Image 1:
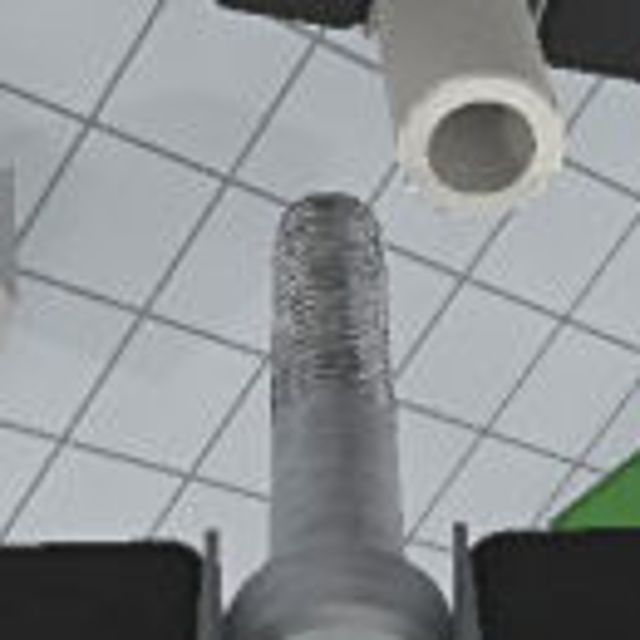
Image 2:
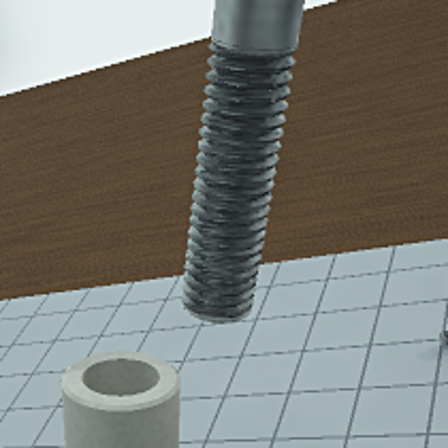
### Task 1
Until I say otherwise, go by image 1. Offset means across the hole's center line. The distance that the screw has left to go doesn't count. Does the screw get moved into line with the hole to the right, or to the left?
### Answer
right
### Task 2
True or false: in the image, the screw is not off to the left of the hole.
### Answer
False
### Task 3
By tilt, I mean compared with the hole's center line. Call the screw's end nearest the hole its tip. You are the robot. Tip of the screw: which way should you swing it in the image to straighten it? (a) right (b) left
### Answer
b
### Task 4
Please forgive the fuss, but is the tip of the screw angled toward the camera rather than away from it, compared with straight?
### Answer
No
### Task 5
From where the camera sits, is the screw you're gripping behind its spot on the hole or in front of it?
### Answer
Behind
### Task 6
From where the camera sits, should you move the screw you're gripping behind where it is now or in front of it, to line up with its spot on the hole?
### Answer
In front
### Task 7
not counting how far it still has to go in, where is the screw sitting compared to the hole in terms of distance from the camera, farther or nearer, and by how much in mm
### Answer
farther, 2.1 mm
